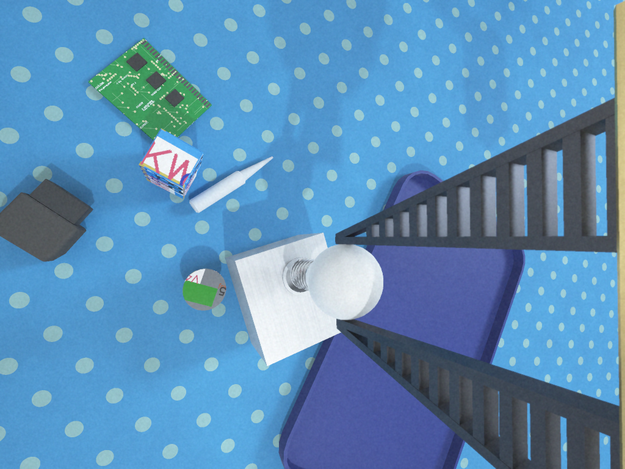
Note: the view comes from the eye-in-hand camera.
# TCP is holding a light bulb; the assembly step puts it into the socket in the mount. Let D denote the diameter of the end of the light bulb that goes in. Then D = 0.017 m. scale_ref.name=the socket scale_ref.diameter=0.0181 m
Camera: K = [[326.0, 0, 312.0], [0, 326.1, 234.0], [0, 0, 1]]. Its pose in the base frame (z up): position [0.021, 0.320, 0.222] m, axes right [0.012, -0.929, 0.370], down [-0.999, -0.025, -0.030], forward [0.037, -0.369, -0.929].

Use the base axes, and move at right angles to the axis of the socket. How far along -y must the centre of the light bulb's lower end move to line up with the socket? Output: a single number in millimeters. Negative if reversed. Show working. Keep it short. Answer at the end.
Move toward the bottom of the picture ≈ 1.9 mm, along [-0.97, 0.25, 0.00]
Move to the far side ≈ 3.1 mm, along [-0.25, -0.97, 0.00]
y: 1.9 × 0.25 + 3.1 × -0.97 = -2.5 mm
Answer: 2.5

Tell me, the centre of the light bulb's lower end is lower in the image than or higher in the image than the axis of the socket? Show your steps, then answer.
Leading end at (303, 273), socket at (301, 276)
Gap along the axis ≈ 10.3 mm
Pushed straight in, it lands at (297, 271)
Its miss has a component of 3.4 px toward the top of the picture
Scale that way ≈ 1.77 px/mm
Offset = 3.4 / 1.77 = 1.9 mm
Answer: Higher

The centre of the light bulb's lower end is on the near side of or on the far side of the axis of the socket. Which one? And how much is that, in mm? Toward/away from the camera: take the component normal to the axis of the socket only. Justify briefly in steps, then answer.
Leading end at (303, 273), socket at (301, 276)
Gap along the axis ≈ 10.3 mm
Pushed straight in, it lands at (297, 271)
Its miss has a component of 5.1 px to the near side
Scale that way ≈ 1.65 px/mm
Offset = 5.1 / 1.65 = 3.1 mm
Answer: 3.1 mm to the near side

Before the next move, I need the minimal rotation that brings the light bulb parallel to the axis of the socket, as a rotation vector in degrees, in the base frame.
[-10, 1, 0]

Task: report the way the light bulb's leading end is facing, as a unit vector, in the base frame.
[0.02, 0.17, -0.99]

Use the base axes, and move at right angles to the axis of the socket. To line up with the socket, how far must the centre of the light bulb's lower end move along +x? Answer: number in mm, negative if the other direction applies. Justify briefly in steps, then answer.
Move toward the bottom of the picture ≈ 1.9 mm, along [-0.97, 0.25, 0.00]
Move to the far side ≈ 3.1 mm, along [-0.25, -0.97, 0.00]
x: 1.9 × -0.97 + 3.1 × -0.25 = -2.6 mm
Answer: -2.6

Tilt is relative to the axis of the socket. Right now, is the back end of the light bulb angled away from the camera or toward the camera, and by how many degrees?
Away from the camera, 10 degrees

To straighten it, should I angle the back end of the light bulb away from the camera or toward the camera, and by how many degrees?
Toward the camera, 10 degrees
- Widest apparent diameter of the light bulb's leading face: 29 px
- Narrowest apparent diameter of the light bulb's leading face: 24 px
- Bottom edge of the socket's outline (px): (297, 292)
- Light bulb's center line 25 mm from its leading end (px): (329, 278)
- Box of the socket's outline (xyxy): [286, 260, 315, 292]
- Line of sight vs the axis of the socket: 20°
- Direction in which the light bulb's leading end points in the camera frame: [-0.52, 0.01, 0.85]
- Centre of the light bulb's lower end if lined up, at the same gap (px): (307, 278)
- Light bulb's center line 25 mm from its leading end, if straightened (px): (321, 277)
